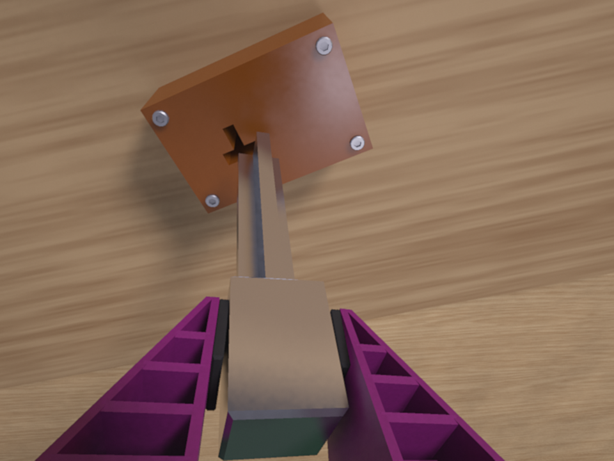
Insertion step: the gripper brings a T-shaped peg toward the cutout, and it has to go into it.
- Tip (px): (259, 150)
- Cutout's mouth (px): (236, 143)
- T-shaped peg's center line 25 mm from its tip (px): (262, 193)
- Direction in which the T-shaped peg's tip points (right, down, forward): [-0.12, -0.68, 0.73]
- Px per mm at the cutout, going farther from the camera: 2.3
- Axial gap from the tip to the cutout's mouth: 19 mm
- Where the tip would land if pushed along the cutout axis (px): (260, 131)
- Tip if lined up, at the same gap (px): (233, 163)
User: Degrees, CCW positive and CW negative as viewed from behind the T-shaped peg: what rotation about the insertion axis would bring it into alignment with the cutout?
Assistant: 34°
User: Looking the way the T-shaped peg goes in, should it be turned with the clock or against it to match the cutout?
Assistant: Against it
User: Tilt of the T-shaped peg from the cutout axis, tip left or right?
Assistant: Left
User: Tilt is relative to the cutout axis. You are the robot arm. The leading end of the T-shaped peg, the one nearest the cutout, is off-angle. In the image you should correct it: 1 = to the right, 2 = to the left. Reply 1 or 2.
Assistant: 1
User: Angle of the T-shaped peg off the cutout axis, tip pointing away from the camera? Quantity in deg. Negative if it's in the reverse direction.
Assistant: -8
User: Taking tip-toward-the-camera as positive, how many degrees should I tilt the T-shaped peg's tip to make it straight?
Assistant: -8 degrees
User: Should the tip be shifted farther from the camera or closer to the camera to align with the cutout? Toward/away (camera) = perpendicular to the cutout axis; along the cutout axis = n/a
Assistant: Farther
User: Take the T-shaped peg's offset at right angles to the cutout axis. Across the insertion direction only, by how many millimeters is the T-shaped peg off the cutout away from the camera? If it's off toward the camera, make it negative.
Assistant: -6 mm
